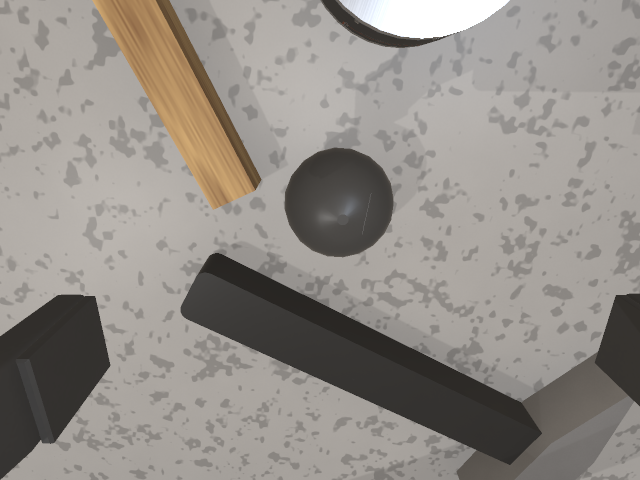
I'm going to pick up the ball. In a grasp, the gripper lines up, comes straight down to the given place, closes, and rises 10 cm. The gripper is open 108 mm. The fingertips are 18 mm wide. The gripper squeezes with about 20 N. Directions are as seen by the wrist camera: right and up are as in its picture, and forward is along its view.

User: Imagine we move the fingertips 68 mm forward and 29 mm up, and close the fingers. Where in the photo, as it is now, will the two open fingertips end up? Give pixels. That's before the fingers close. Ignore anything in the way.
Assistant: [200, 214] and [478, 215]

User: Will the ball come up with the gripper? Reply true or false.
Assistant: false

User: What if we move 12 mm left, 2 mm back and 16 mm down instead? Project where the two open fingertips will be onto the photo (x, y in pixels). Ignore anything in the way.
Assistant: [39, 412] and [553, 408]

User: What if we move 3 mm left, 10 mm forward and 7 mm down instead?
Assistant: [113, 351] and [561, 349]

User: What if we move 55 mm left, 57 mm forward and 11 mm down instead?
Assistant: [39, 326] and [340, 324]
